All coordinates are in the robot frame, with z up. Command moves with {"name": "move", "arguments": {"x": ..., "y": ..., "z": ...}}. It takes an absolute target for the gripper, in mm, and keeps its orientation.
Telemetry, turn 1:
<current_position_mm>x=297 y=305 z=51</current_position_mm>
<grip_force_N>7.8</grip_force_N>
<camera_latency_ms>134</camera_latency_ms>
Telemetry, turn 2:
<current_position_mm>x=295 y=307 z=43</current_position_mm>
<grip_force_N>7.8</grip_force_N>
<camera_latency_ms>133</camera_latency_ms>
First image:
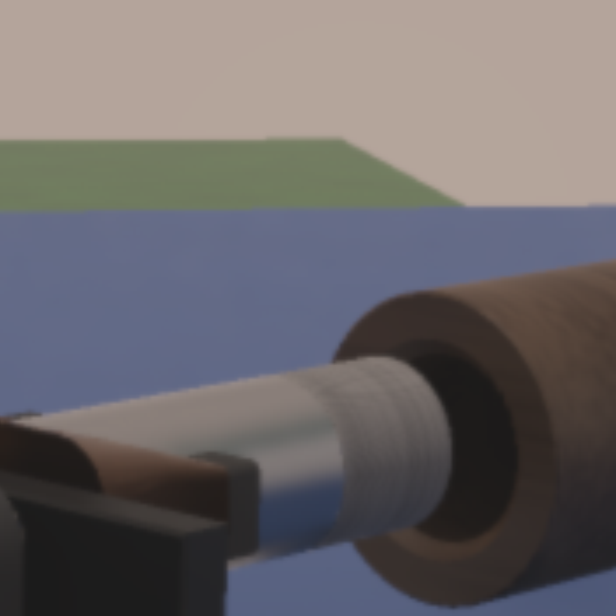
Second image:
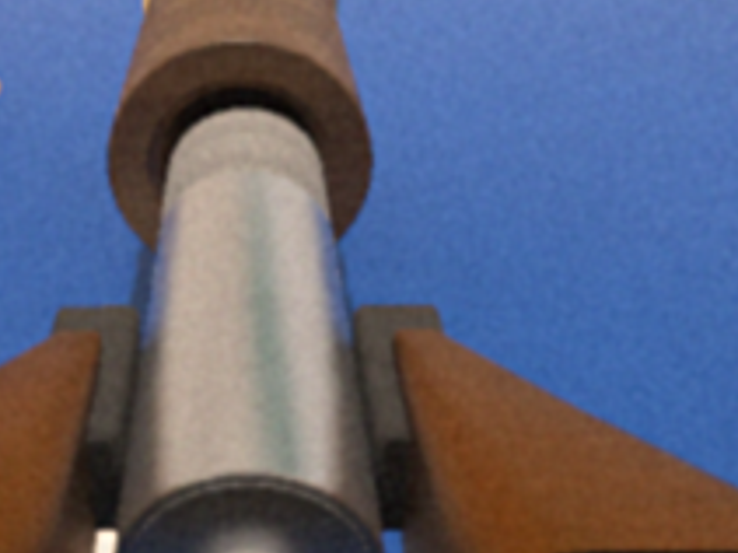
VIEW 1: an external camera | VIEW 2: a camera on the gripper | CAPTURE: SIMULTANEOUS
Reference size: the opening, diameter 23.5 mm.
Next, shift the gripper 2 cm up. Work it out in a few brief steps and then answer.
Now at x=295 y=307 z=43
Move by x=0 y=0 z=20
x: 295 + 0 = 295
y: 307 + 0 = 307
z: 43 + 20 = 63
Answer: {"name": "move", "arguments": {"x": 295, "y": 307, "z": 63}}
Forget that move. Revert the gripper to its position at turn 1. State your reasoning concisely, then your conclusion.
Now at x=295 y=307 z=43
Move by x=2 y=-2 z=8
x: 295 + 2 = 297
y: 307 - 2 = 305
z: 43 + 8 = 51
Answer: {"name": "move", "arguments": {"x": 297, "y": 305, "z": 51}}
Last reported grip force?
7.8 N
